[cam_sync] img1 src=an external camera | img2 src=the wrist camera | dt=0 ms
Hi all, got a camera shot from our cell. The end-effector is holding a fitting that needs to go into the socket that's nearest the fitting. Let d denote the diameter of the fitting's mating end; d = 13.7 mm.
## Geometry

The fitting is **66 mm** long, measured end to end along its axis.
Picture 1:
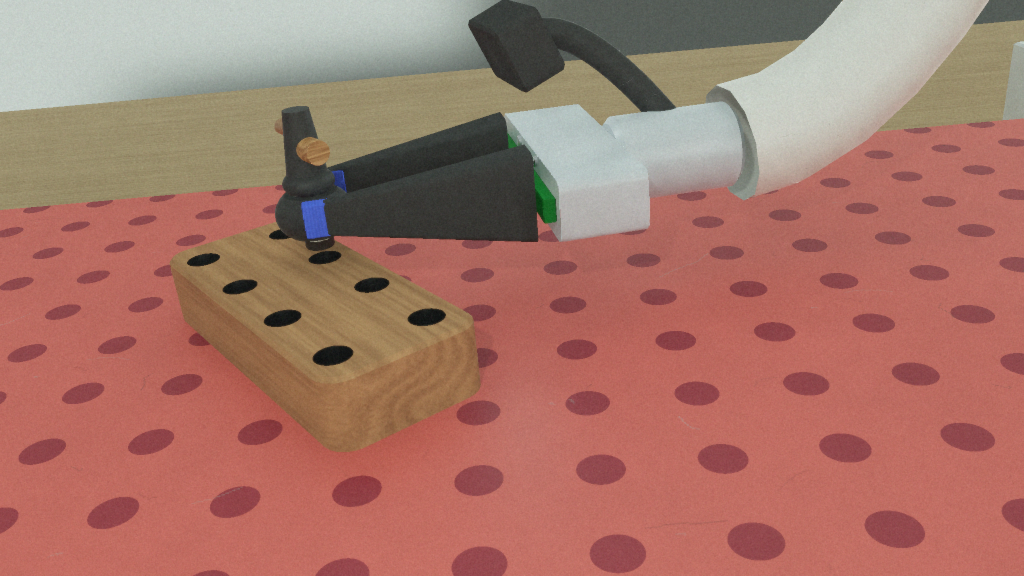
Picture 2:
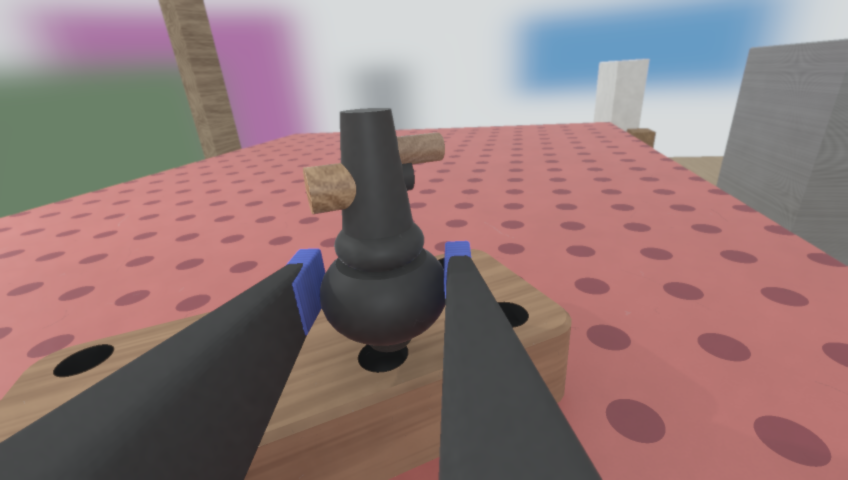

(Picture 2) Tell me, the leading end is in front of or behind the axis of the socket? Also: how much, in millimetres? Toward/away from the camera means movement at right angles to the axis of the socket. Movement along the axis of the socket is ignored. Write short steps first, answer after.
Picture 2: leading end at x=390, y=337, socket at x=383, y=354
Picture 1: leading end at x=320, y=245, socket at x=324, y=257
Let g be the gap along the axis, d the offset away from picture 2's camera, and s the offset to the right in picture 2
s ≈ 2.8 mm
In picture 2 it looks 4.3 mm out along the axis: 0.77 g + 0.64 d - 0.01 s = 4.3
In picture 1 it looks -1.0 mm across the axis (right is positive): -0.98 d - 0.2 s = -1.0
Solving: g = 5.2 mm, d = 0.4 mm
So: Behind, 0.4 mm
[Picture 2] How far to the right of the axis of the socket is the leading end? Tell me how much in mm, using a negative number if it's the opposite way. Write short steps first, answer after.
Leading end at x=390, y=337, socket at x=383, y=354
Gap along the axis ≈ 5.3 mm
Pushed straight in, it lands at x=392, y=351
Its miss has a component of 9.2 px to the right
Scale that way ≈ 3.29 px/mm
Offset = 9.2 / 3.29 = 2.8 mm
So: 2.8
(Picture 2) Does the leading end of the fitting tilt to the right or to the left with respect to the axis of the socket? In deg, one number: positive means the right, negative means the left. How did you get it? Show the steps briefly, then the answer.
Leading end at x=390, y=337
50 mm back along its center line: x=372, y=175
If it were straight, that would be at x=369, y=175
The difference has a component of 3.2 px to the right
At about 4.02 px/mm, that's 3.2 / 4.02 = 0.8 mm
Its rear end leans asin(0.8 / 50) = 1° that way, so its leading end points to the left
So: -1
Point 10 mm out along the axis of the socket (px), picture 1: x=321, y=238
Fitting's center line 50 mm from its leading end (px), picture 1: x=301, y=143
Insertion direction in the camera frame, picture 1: [0.08, 0.90, 0.43]
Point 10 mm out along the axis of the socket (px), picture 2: x=379, y=327
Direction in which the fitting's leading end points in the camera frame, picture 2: [0.05, 0.92, 0.39]
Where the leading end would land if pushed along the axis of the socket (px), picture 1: x=322, y=255
